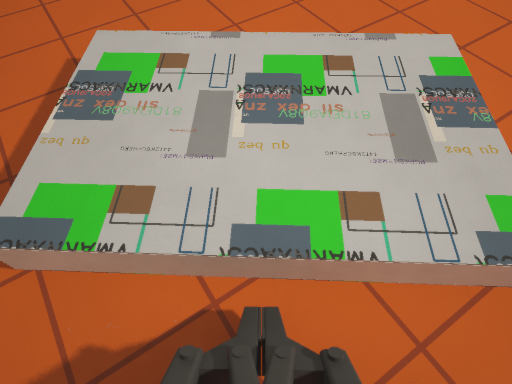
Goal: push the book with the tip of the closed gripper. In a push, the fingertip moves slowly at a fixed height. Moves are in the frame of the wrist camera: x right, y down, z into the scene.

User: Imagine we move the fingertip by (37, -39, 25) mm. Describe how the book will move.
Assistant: It slides, and turns counterclockwise by about 15° (seen from above).
